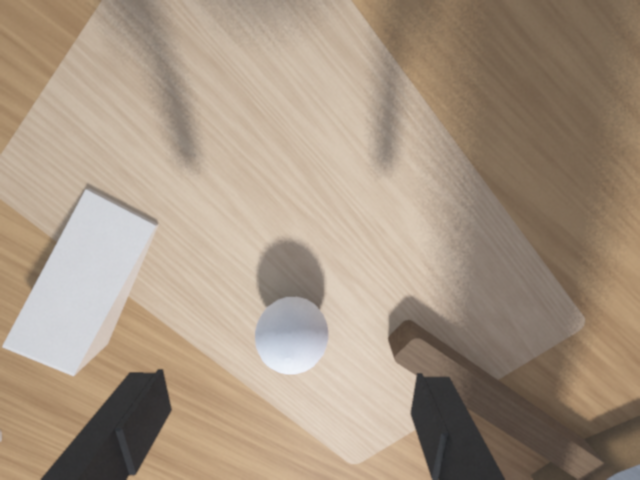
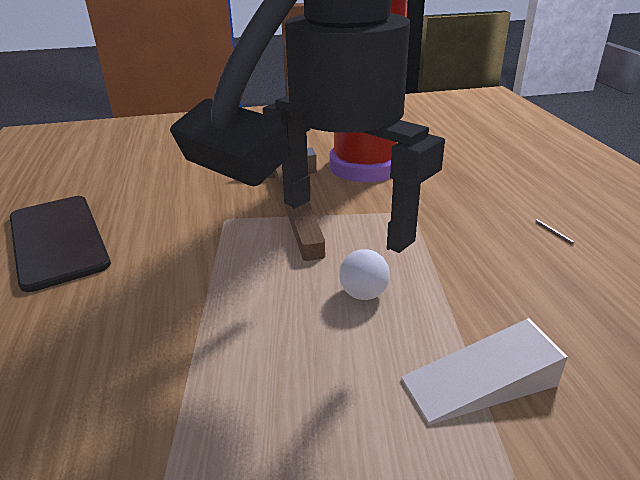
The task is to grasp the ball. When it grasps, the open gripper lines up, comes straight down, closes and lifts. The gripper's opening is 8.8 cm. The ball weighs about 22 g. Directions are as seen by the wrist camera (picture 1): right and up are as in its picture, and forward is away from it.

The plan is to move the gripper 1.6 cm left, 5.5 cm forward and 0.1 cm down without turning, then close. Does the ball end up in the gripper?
Yes

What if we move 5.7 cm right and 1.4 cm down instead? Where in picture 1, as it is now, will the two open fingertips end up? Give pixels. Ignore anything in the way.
(327, 428) and (571, 431)

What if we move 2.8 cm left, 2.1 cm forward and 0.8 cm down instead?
(129, 381) and (331, 384)

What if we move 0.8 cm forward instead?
(179, 378) and (406, 381)

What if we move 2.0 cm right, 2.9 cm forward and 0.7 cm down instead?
(246, 370) and (435, 372)

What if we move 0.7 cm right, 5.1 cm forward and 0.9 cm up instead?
(232, 322) and (395, 324)

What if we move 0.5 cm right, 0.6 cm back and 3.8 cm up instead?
(172, 285) and (432, 289)
